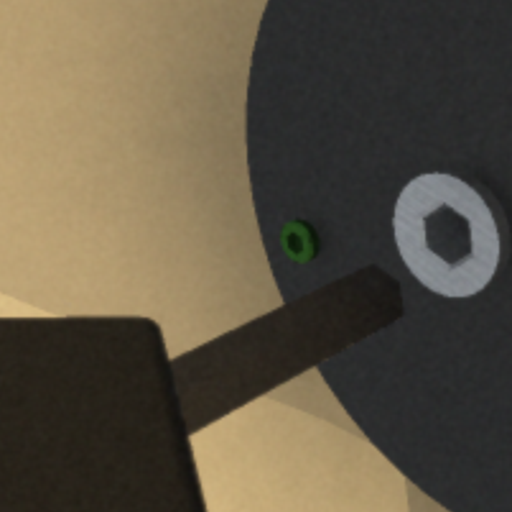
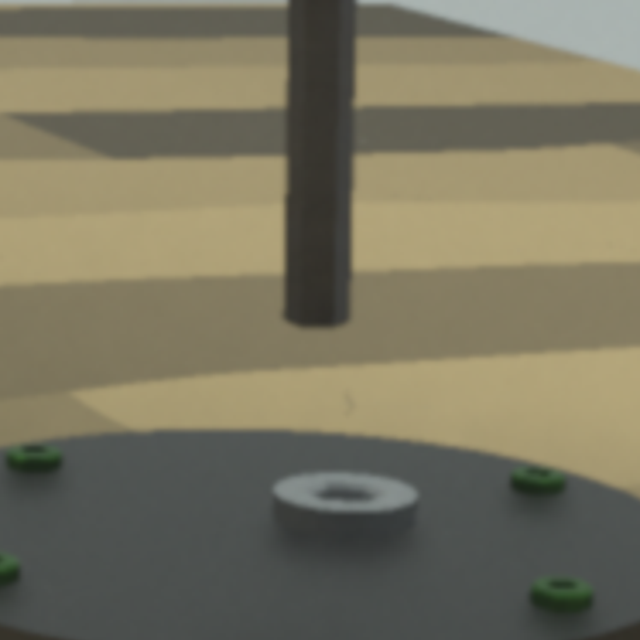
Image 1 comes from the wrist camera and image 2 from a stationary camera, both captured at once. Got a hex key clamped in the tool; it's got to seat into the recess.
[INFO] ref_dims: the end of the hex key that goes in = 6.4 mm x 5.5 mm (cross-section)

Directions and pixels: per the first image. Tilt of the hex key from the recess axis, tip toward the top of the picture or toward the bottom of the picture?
Up
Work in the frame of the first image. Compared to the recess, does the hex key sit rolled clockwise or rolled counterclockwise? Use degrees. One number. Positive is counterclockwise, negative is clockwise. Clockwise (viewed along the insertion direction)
+1
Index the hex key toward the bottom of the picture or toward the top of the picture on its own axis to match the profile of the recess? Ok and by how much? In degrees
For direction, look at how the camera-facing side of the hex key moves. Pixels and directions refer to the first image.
Down, 1 degree
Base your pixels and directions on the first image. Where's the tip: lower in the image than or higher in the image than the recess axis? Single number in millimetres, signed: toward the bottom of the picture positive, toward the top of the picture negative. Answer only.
+2.9
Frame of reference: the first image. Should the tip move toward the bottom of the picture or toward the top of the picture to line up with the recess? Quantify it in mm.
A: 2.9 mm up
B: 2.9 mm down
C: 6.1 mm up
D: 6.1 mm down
A
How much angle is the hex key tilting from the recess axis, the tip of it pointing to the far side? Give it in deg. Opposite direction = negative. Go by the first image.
0
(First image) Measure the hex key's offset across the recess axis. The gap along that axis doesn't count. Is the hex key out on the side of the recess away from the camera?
No
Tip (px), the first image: (380, 295)
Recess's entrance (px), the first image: (444, 235)
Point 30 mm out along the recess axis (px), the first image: (255, 314)
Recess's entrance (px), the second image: (345, 491)
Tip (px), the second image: (316, 323)
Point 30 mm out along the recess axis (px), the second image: (360, 181)
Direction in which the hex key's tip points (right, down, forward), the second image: [-0.02, 0.98, 0.18]
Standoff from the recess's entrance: 16.2 mm
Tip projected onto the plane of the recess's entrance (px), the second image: (309, 489)
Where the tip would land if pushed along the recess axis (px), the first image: (468, 255)
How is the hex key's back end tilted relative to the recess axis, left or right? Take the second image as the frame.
Left
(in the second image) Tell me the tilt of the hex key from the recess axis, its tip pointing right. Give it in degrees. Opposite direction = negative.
+2
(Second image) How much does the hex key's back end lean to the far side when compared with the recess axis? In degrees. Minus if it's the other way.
+1
